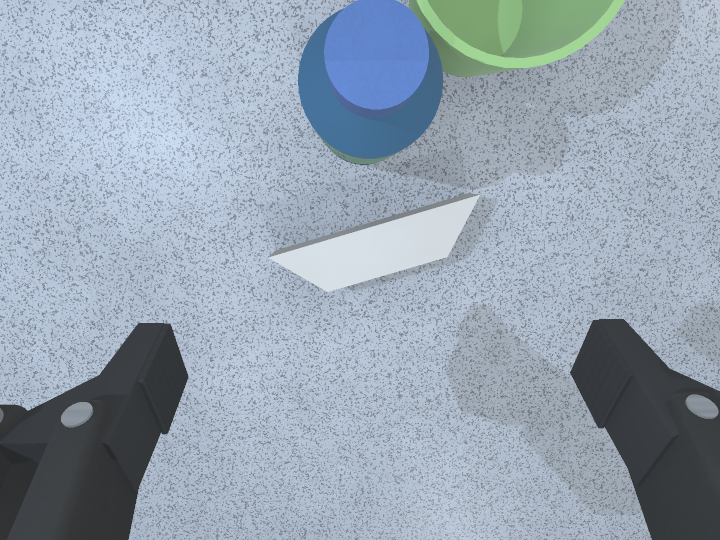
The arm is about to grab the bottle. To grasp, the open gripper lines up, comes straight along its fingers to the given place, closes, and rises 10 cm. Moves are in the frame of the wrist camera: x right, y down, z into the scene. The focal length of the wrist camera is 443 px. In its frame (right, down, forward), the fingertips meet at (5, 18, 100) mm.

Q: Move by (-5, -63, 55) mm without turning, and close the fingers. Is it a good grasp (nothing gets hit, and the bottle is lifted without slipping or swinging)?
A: No
